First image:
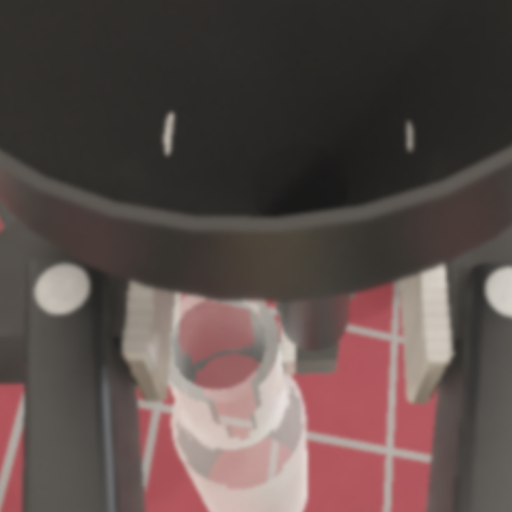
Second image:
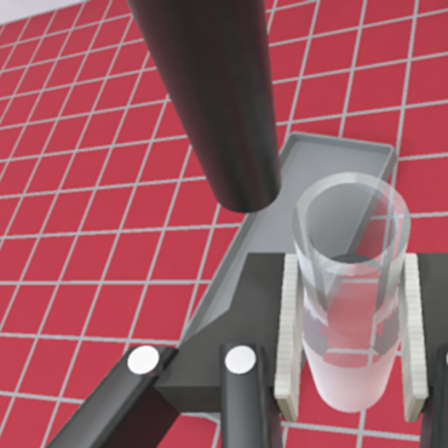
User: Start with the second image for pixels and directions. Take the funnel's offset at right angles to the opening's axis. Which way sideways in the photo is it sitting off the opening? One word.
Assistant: left

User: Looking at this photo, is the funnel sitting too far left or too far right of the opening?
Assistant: It's sitting too far left.

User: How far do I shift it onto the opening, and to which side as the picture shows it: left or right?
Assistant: 15 mm to the right

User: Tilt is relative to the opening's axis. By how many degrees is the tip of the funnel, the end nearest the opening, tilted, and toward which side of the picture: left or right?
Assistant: 2° to the left

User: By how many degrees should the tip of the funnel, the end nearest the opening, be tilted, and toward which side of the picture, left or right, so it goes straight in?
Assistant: 2° to the right

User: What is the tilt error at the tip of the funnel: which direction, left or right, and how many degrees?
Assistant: Left, 2°

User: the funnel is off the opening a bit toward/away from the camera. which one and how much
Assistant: away, 3 mm

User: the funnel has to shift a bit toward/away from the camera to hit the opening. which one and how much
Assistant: toward, 3 mm

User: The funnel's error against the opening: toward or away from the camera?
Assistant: Away
